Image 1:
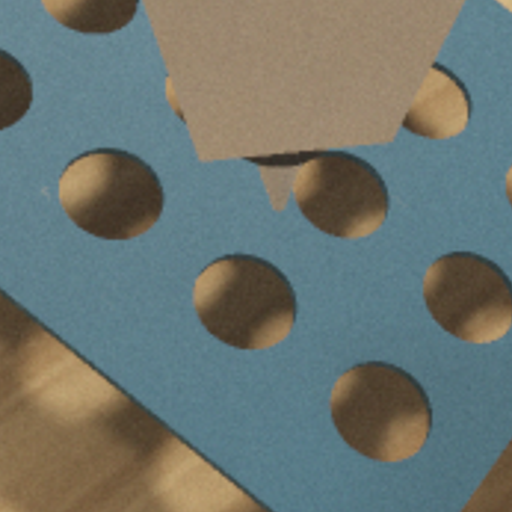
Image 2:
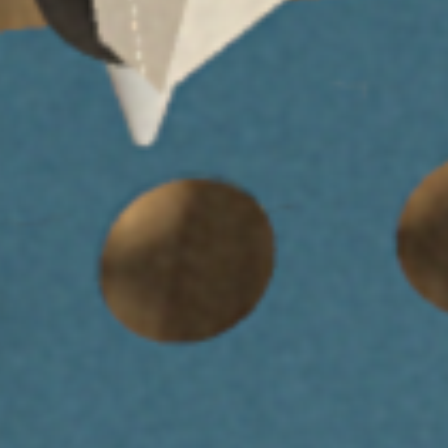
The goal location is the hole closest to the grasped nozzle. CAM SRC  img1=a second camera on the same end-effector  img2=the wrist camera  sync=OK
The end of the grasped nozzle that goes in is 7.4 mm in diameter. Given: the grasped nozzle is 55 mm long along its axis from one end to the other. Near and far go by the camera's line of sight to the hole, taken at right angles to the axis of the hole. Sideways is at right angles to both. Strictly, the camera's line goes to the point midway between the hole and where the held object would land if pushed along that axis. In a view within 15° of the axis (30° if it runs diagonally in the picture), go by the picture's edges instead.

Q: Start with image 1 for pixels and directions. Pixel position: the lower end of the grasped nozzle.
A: (279, 205)

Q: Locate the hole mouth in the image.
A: (245, 301)

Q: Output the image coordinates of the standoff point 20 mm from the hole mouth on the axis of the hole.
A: (288, 224)

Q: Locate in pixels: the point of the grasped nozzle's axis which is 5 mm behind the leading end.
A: (279, 181)

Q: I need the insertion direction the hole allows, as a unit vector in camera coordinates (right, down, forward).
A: [-0.26, 0.42, 0.87]

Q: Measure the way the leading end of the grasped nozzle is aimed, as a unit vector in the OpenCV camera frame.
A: [0.00, 0.45, 0.89]

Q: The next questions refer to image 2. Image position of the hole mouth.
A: (184, 256)

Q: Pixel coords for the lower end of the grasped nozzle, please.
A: (143, 134)

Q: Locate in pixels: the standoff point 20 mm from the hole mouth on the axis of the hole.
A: (119, 147)

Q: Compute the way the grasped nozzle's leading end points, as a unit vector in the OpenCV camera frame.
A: [0.00, 0.45, 0.89]

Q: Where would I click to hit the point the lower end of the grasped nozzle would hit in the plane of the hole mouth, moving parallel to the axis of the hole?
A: (211, 254)

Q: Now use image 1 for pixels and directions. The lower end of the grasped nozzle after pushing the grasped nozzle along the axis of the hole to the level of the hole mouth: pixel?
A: (233, 290)

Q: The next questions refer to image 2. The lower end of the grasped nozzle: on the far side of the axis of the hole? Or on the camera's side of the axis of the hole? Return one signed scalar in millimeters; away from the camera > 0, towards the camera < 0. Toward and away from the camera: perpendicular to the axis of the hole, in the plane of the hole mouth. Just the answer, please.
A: -1

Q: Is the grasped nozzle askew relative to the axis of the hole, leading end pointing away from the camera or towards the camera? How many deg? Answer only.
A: 1 deg towards

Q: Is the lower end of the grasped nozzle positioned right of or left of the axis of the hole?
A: right

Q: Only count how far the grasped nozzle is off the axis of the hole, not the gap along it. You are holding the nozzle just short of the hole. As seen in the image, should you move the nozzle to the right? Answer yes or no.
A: No
